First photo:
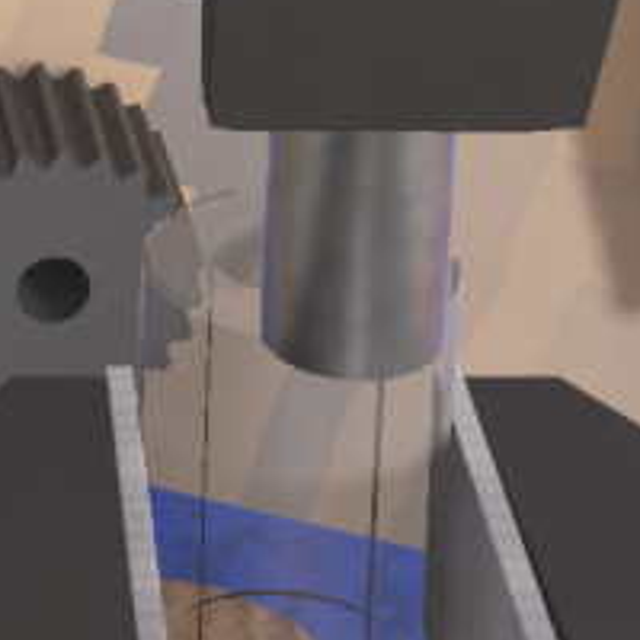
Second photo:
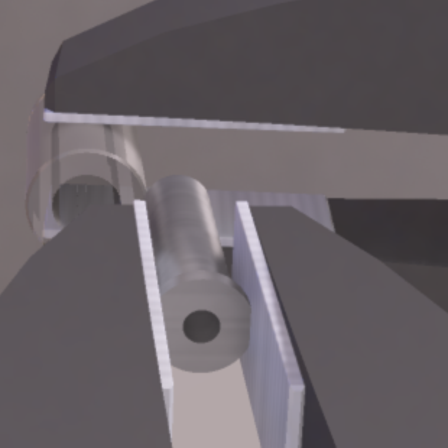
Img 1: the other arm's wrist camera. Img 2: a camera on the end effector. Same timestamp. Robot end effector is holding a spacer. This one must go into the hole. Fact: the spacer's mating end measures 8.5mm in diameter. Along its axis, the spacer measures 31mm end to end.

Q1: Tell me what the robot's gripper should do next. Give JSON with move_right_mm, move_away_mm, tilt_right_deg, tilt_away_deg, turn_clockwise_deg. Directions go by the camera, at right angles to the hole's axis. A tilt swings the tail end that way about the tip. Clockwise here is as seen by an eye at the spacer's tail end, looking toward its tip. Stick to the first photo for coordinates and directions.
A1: {"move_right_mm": -2.6, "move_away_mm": 11.2, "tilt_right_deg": 0, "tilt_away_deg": 0, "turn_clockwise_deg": 0}
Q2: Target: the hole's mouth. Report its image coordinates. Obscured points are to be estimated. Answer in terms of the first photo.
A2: [300, 254]
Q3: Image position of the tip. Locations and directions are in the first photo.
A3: [351, 334]
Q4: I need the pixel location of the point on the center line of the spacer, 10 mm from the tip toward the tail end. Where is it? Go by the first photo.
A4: [361, 140]
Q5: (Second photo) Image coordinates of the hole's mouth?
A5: [86, 206]
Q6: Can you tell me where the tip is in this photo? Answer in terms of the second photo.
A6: [176, 205]
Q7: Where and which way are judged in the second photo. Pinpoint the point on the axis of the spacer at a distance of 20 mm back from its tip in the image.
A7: [192, 280]
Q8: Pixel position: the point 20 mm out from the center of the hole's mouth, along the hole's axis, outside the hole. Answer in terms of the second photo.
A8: [91, 280]
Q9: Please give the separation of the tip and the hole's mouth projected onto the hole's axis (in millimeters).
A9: 1.8
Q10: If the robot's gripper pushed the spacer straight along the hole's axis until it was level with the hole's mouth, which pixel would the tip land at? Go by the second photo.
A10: [175, 199]
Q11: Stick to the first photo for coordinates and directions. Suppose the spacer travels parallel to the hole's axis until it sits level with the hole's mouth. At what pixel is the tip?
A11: [349, 369]
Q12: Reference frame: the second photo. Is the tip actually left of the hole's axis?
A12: no
